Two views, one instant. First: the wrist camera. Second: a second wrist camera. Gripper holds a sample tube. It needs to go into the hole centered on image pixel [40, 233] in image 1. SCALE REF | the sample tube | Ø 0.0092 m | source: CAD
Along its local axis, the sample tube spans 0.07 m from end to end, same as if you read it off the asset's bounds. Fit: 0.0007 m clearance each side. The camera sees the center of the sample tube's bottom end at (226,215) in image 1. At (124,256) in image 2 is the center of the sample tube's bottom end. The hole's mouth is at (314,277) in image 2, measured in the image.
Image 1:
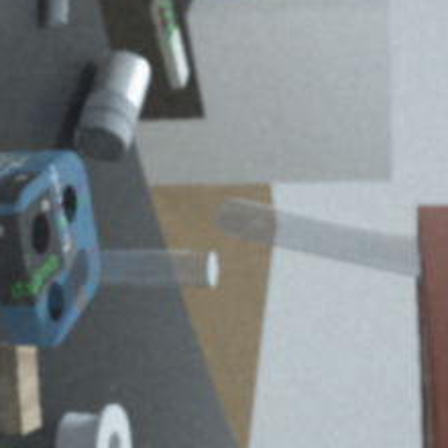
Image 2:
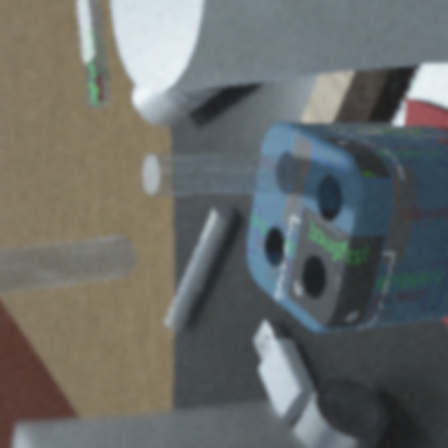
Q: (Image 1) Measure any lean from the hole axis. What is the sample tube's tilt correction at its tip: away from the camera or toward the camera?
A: The tip needs 17° toward the camera.
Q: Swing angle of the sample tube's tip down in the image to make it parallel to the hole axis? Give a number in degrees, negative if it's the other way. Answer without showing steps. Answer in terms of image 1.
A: +12
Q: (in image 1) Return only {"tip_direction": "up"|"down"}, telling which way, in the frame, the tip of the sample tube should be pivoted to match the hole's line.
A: {"tip_direction": "down"}
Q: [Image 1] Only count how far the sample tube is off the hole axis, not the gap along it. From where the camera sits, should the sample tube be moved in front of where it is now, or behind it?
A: in front
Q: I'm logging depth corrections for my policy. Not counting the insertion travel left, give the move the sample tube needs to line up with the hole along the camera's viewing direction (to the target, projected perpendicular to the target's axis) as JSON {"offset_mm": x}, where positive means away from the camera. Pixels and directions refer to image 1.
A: {"offset_mm": -13.5}
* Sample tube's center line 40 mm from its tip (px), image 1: (375,248)
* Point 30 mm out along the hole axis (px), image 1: (152,234)
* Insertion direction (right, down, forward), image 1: [-1.00, 0.01, 0.00]
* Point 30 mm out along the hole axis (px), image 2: (207,283)
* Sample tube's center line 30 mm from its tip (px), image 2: (20,269)
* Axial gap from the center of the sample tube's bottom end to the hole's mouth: 45.2 mm
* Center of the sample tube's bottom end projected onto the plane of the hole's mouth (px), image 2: (285,249)
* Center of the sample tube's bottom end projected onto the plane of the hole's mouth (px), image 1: (63,216)
